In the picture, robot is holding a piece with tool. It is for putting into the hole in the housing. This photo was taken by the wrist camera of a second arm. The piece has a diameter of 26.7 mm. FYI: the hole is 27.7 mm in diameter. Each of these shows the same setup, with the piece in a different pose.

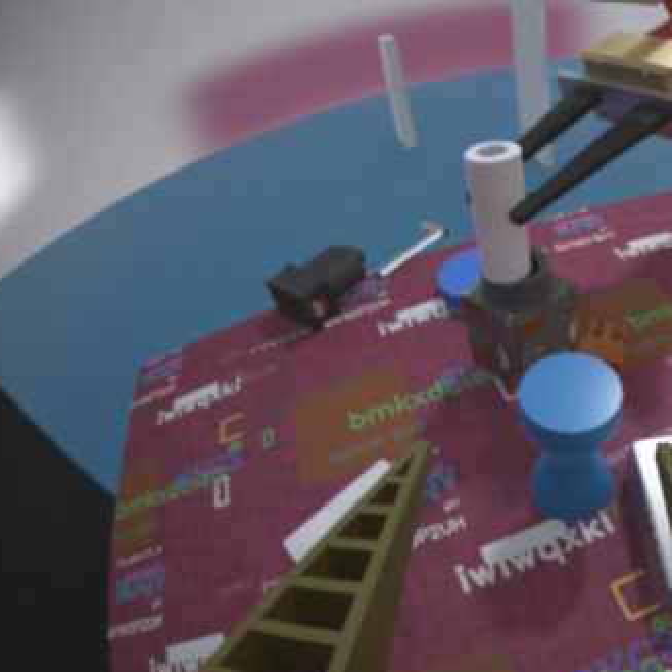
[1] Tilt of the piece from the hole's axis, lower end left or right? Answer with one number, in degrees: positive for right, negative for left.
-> 0
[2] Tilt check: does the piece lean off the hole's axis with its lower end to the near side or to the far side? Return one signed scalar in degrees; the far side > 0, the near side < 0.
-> 0

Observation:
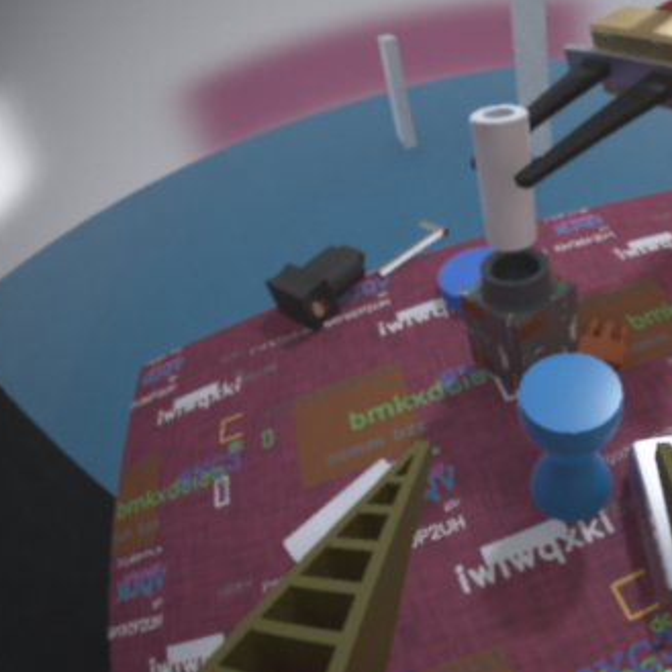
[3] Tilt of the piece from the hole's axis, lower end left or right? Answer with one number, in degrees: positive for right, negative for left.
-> 0
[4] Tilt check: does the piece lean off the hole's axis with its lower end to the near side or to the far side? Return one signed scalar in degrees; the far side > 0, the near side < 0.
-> 0

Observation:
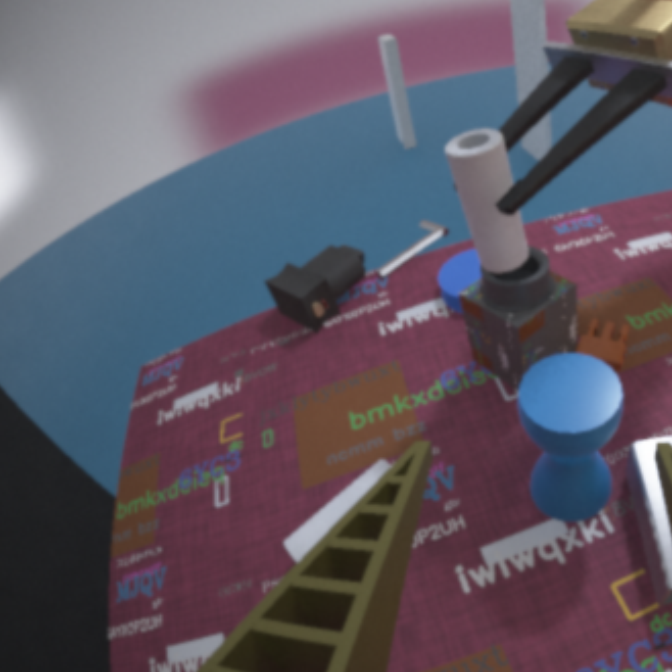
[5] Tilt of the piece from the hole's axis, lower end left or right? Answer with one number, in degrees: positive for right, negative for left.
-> 6
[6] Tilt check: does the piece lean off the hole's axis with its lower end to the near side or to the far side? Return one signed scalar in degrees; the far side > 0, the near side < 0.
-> 5

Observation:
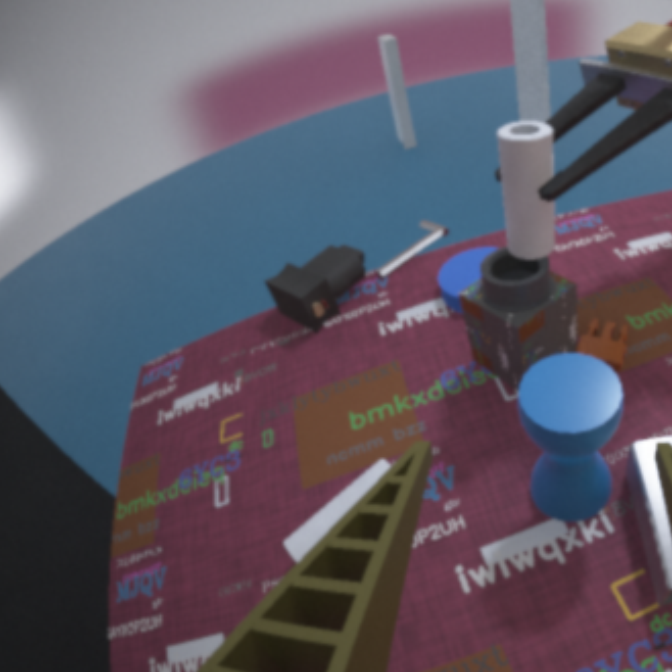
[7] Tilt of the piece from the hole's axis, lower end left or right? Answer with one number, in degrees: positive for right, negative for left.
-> -1
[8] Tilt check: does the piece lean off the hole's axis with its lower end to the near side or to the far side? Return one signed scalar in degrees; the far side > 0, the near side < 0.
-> 1

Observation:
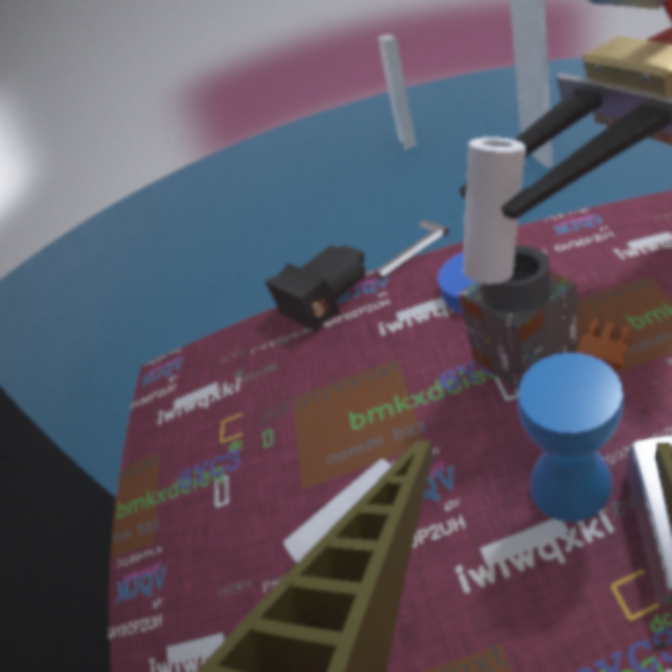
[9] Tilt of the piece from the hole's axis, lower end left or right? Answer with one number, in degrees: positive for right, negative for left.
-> -11
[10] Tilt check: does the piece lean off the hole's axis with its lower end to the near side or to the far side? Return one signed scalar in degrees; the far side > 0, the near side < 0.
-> -7

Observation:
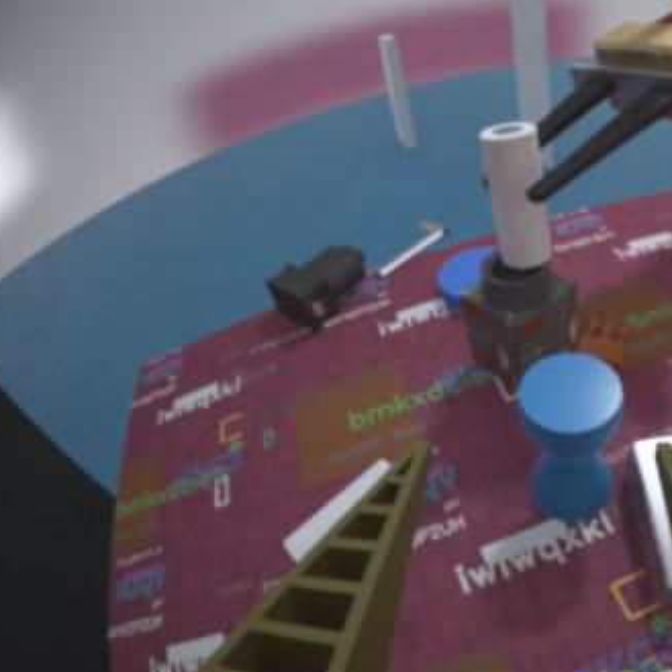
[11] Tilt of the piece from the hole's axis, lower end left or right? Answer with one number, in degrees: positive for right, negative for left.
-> 3
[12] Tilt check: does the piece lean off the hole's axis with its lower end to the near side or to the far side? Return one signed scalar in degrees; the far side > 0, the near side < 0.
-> -4

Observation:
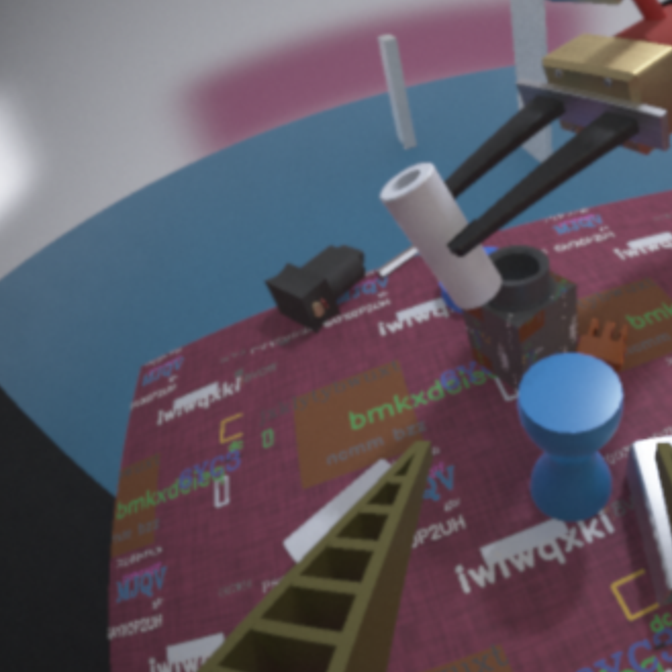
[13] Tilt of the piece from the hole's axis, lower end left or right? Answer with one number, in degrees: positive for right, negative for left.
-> 19
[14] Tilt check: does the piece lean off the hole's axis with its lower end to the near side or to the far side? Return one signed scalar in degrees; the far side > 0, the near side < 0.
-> 1

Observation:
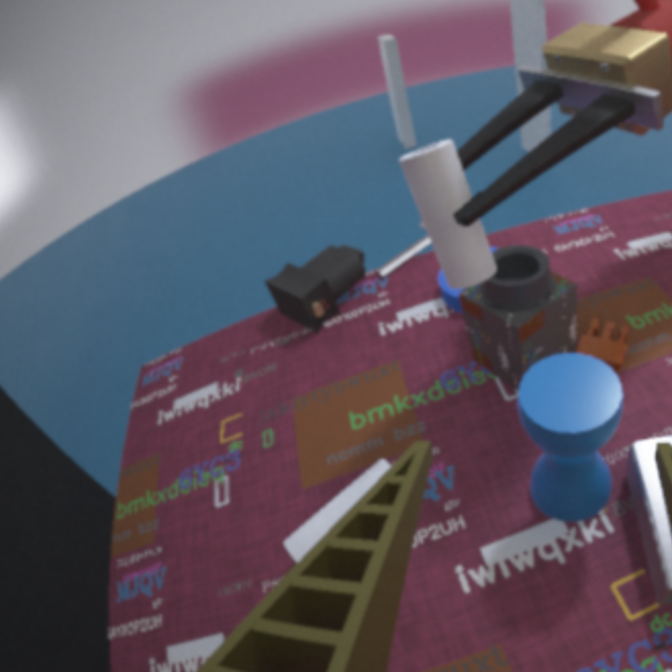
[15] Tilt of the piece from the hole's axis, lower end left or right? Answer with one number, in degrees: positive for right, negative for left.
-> 10
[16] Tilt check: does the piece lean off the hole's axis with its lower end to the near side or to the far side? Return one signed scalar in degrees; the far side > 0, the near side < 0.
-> -15
